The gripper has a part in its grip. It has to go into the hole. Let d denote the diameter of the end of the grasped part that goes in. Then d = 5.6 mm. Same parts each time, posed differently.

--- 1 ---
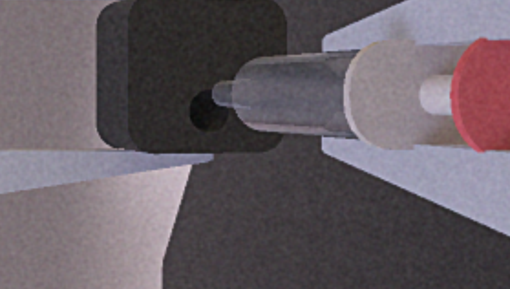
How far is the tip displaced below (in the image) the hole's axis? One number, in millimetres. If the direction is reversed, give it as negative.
-3.3
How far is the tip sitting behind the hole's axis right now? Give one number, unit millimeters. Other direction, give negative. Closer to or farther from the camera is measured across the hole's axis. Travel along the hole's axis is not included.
-2.3
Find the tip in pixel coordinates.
[223, 93]
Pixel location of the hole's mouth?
[208, 111]

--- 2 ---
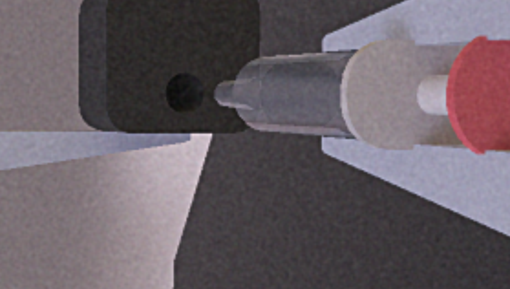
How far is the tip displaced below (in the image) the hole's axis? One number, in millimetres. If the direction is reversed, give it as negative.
0.0
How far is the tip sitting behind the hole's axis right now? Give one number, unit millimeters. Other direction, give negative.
-1.0
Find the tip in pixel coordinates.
[225, 93]
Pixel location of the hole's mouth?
[184, 93]

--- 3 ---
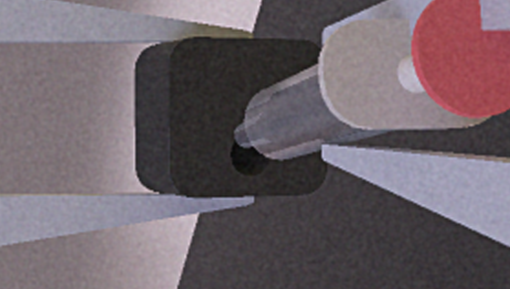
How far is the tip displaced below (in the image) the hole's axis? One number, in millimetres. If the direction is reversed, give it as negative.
-3.6
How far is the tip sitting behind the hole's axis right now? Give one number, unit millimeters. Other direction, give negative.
-4.8
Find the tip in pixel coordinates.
[246, 135]
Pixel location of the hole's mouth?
[250, 154]

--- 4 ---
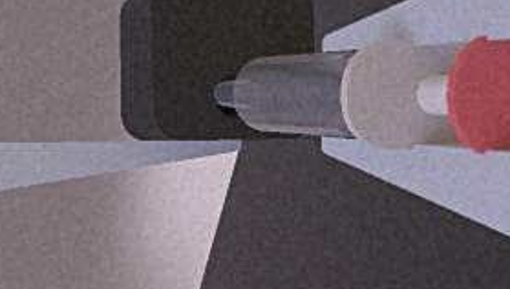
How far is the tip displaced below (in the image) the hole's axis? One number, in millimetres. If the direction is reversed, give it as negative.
-0.8
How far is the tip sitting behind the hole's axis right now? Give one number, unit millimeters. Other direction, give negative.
-4.6
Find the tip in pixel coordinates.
[225, 93]
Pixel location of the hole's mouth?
[236, 96]

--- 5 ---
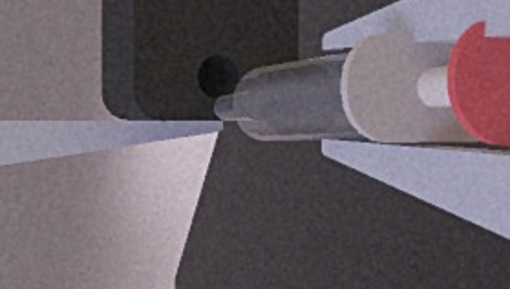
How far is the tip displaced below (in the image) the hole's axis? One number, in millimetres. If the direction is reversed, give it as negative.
5.7
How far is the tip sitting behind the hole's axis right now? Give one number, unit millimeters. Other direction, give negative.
-0.6
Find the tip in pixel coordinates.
[225, 108]
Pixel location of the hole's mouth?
[218, 77]

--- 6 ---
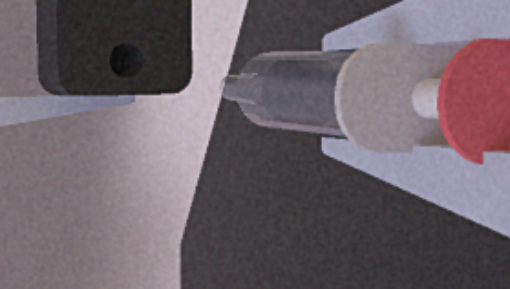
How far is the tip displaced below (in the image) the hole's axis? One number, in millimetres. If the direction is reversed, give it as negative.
6.2
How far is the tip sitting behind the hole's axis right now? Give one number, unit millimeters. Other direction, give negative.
0.0
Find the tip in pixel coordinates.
[231, 87]
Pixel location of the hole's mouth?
[126, 60]

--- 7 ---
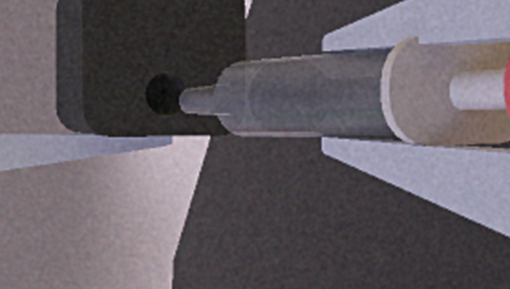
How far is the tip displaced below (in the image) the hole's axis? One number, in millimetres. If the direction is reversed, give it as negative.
1.2
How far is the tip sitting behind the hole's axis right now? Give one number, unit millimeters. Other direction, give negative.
-0.7
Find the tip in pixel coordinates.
[189, 100]
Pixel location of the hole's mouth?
[166, 94]

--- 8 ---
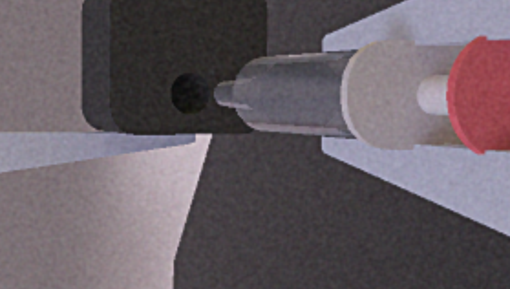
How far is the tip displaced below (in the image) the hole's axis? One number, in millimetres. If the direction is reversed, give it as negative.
0.0
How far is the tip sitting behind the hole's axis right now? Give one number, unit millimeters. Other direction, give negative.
0.0
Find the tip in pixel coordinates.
[225, 93]
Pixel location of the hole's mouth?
[190, 93]
